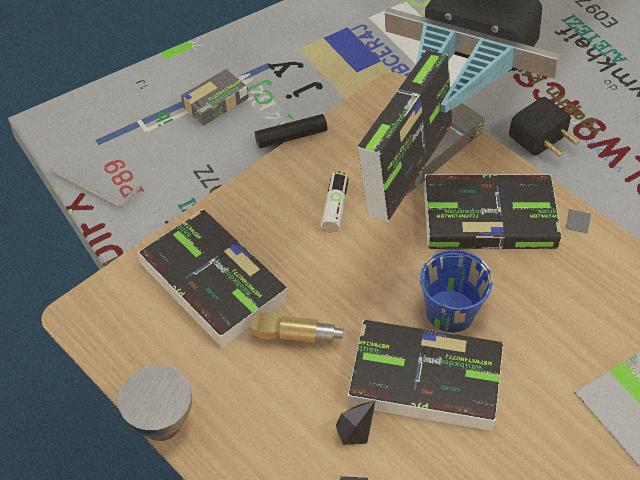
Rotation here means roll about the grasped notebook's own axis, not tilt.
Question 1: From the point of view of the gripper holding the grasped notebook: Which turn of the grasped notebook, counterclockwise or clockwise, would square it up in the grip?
counterclockwise
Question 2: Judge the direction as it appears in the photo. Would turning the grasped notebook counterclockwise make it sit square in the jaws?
no
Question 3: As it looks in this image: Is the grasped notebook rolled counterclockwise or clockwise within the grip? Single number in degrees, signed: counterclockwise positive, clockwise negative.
4
